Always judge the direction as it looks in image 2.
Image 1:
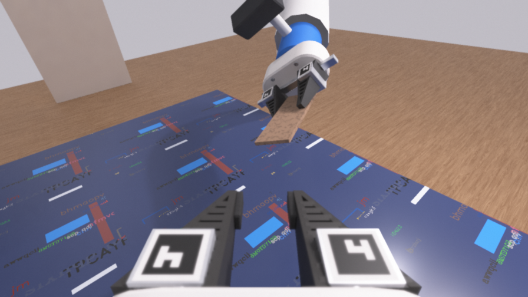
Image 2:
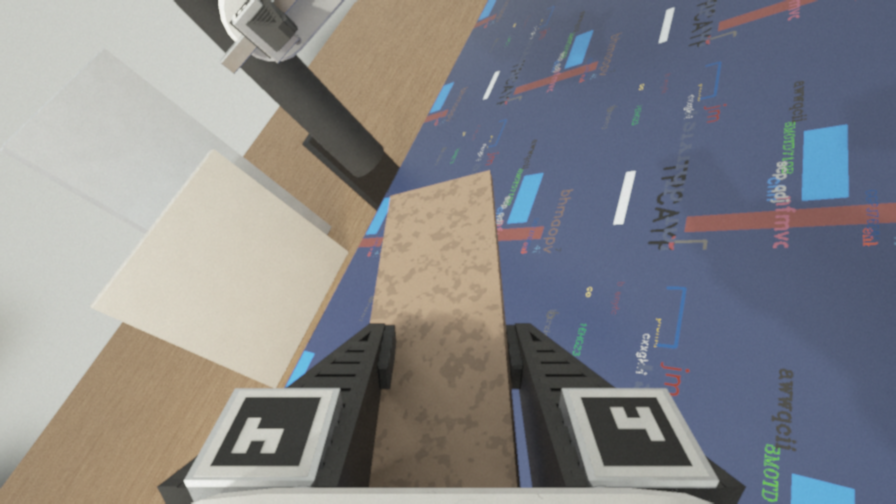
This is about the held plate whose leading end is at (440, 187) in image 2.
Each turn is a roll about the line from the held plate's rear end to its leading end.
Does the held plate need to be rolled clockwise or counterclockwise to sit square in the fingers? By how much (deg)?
18.4° clockwise
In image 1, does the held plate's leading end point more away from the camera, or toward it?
toward
